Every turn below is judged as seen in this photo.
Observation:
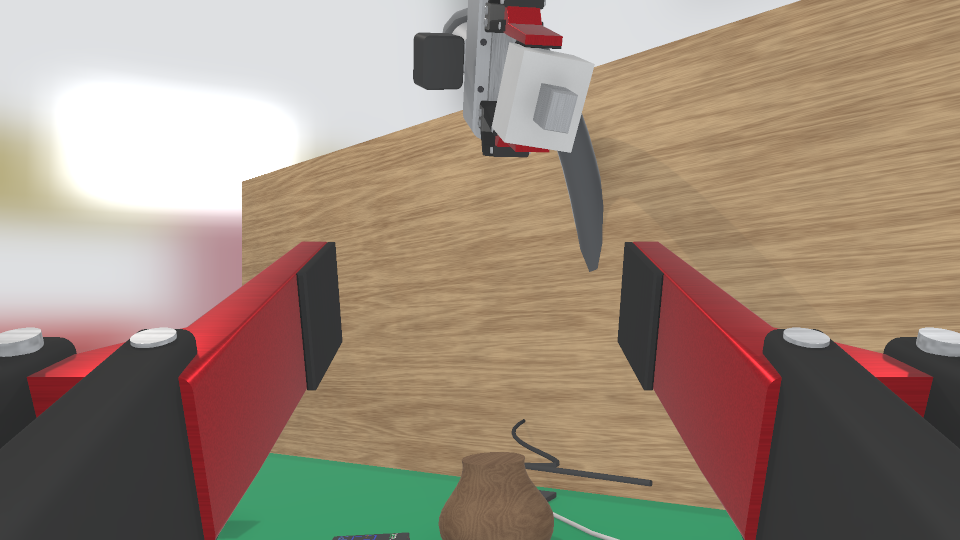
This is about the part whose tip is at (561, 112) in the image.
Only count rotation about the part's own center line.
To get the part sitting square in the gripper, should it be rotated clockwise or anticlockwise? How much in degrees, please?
anticlockwise, 8°

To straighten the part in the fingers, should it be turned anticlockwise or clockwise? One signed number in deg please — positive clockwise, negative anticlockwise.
-8

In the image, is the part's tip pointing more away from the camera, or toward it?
toward
